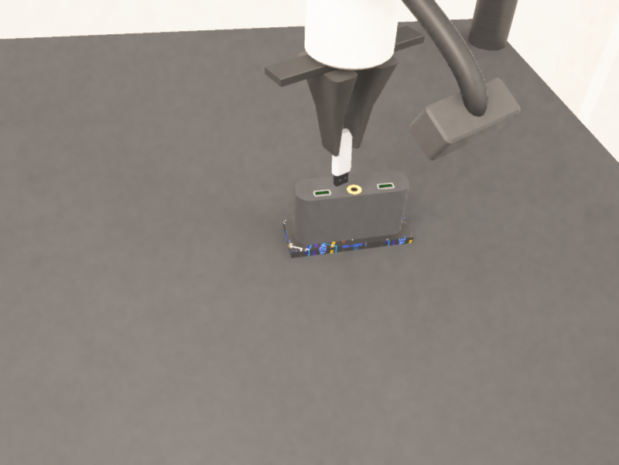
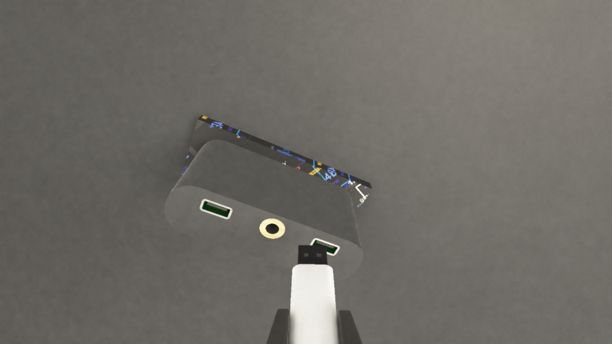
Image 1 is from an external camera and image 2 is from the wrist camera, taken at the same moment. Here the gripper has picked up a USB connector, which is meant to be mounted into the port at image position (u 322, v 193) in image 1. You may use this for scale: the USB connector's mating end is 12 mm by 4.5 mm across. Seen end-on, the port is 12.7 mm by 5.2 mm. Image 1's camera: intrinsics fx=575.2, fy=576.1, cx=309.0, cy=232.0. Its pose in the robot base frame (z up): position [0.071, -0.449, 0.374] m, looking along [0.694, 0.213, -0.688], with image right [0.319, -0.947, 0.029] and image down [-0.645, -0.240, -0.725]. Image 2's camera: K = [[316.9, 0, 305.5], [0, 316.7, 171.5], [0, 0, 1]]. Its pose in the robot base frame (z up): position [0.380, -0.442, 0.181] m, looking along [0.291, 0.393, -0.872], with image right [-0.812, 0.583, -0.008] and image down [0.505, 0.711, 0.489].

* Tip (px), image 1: (340, 183)
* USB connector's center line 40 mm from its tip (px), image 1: (342, 141)
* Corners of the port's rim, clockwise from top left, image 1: (314, 191), (328, 190), (330, 194), (315, 195)
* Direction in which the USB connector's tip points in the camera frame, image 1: [0.00, 0.75, 0.66]
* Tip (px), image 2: (312, 248)
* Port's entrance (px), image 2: (324, 247)
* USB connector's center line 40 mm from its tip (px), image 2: (313, 339)
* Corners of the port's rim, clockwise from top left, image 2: (315, 239), (338, 247), (333, 254), (311, 246)
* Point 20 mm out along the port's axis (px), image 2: (326, 277)
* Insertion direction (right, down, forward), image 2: [0.01, -0.49, 0.87]
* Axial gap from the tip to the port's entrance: 17.8 mm
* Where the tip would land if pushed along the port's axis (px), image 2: (311, 222)
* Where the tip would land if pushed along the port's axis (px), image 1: (339, 199)
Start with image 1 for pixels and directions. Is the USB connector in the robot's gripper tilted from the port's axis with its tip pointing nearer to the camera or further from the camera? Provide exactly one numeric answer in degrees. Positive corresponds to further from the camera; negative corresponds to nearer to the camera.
-2
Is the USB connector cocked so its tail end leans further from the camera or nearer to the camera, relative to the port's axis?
Further
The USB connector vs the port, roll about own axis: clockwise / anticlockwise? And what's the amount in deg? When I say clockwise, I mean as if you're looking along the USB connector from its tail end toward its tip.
Anticlockwise, 23°
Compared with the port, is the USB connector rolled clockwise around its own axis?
No
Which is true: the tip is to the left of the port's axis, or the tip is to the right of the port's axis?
Right
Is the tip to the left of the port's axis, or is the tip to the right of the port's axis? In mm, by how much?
Right, 14.9 mm
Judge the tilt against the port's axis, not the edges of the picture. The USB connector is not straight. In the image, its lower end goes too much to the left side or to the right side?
right
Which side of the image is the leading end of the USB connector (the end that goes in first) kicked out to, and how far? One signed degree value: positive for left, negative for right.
-2°
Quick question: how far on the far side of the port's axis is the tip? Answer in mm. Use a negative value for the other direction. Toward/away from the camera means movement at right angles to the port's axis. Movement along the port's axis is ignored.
-7.6
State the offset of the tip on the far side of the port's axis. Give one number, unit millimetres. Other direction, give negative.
-7.6
